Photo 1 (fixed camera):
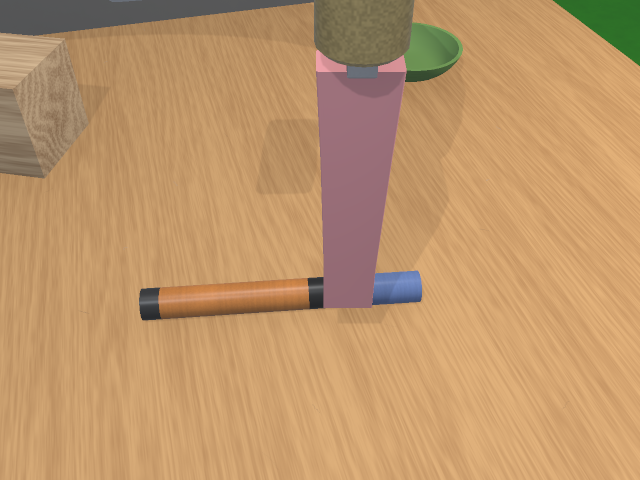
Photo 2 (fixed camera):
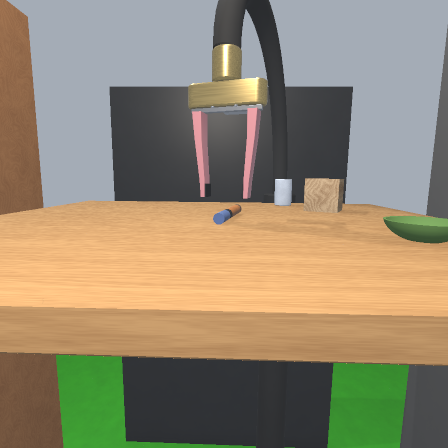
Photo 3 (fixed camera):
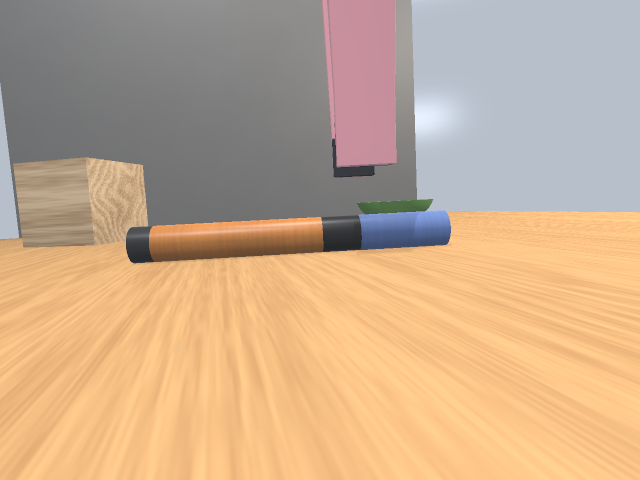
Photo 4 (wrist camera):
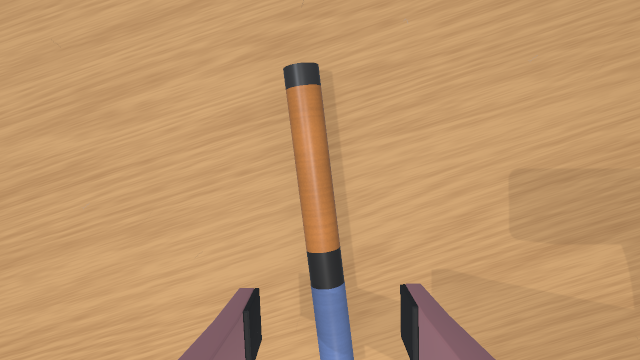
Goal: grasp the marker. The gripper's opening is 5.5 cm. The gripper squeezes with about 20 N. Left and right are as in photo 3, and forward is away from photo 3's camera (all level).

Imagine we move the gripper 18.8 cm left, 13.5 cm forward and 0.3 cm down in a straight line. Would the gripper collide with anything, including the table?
Yes.
